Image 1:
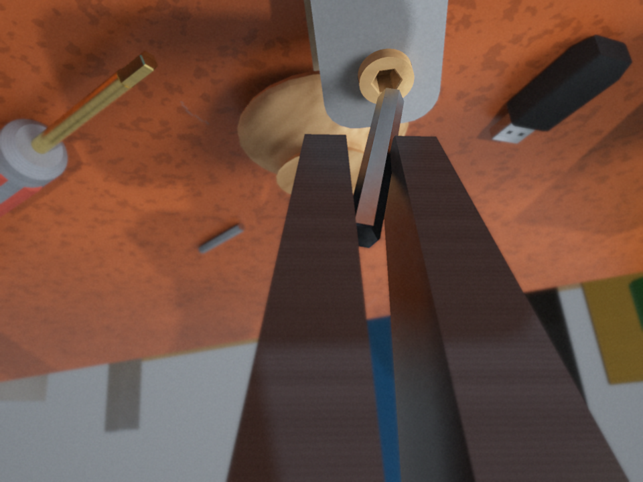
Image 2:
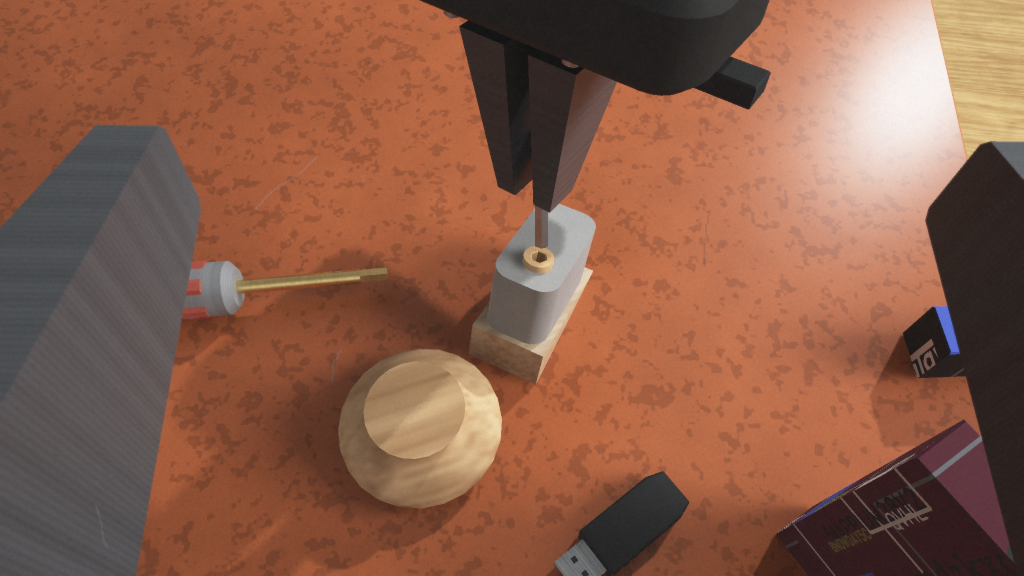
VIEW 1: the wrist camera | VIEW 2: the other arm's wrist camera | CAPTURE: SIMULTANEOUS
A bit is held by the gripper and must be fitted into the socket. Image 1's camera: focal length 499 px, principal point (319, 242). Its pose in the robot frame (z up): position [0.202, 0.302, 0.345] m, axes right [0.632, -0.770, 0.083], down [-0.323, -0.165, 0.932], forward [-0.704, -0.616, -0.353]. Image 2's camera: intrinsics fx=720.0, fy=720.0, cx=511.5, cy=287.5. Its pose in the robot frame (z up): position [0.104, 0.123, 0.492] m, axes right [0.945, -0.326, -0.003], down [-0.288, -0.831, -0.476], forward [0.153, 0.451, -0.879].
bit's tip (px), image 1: (391, 98)
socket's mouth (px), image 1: (386, 81)
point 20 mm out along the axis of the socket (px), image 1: (402, 152)
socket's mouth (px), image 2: (539, 256)
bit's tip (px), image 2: (541, 245)
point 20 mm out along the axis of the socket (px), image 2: (548, 211)
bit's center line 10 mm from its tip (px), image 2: (541, 218)
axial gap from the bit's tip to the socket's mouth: 5.2 mm
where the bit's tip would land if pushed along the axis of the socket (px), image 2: (539, 256)
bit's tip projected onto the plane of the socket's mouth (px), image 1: (387, 82)
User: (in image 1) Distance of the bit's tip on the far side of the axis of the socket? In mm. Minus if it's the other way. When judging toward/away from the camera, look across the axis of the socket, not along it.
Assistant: 0.1
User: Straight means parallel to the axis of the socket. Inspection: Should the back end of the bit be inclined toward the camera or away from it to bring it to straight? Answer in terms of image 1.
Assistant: The back end should be inclined 11° away from the camera.
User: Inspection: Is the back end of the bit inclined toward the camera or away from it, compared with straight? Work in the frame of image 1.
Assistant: The back end is inclined 11° toward the camera.
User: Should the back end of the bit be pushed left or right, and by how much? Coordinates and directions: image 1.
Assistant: Right, 12°
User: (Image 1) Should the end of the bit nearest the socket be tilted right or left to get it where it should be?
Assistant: left
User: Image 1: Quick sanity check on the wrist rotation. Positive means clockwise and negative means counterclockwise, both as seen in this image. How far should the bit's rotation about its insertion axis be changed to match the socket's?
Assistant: -9°
